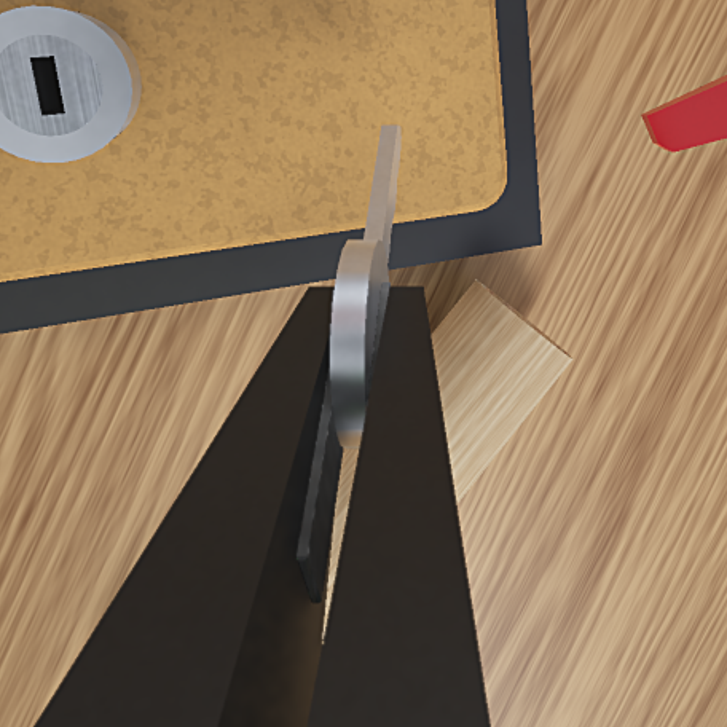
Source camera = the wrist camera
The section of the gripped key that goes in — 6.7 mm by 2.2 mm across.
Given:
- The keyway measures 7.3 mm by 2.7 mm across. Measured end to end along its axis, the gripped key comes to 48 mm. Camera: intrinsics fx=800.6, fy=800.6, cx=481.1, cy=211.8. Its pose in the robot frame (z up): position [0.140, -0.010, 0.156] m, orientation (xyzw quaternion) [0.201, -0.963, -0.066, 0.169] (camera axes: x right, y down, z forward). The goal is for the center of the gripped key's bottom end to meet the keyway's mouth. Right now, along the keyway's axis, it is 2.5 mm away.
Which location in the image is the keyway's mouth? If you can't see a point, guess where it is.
(47, 85)

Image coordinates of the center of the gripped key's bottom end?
(393, 131)

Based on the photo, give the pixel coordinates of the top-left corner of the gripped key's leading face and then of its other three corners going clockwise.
(384, 125), (400, 125), (401, 137), (386, 137)

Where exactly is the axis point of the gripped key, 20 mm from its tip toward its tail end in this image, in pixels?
(379, 228)

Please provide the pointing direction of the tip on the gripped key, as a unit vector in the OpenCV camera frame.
[0.00, -0.67, 0.74]

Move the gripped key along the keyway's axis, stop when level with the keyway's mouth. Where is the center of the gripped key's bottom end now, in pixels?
(389, 129)

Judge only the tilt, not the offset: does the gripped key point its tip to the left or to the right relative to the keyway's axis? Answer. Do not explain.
right

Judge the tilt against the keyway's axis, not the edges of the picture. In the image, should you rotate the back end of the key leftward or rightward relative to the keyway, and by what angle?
Rightward, 15°

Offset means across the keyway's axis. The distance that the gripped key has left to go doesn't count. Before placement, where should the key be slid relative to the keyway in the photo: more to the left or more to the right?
It should be slid more to the left.

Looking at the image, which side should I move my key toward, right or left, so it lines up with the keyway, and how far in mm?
Left, 43.7 mm

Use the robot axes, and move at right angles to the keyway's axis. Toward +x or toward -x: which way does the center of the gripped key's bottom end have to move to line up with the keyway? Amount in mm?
42.4 mm +x

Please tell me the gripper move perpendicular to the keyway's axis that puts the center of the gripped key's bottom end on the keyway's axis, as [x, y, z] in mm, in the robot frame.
[42.4, 12.5, 0.0]

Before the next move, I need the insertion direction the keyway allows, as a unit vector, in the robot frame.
[0.00, 0.00, -1.00]

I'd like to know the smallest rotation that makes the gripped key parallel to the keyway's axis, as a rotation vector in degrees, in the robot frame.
[34, -1, 0]

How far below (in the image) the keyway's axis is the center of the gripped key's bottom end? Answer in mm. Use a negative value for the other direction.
6.9

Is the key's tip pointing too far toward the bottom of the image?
No

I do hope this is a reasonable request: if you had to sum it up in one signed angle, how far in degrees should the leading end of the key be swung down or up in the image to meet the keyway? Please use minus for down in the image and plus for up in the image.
-30°
